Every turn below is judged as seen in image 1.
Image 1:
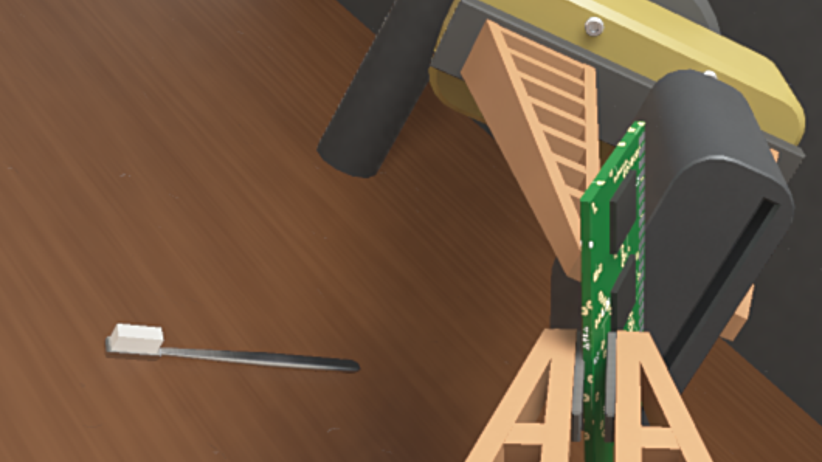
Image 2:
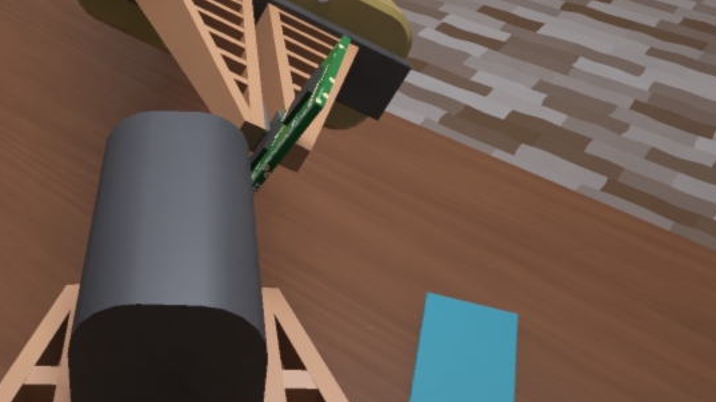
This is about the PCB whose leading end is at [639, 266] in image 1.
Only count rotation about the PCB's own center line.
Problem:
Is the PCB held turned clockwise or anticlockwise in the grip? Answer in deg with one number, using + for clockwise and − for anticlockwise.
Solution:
-2.8

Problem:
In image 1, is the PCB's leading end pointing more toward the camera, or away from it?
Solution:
away
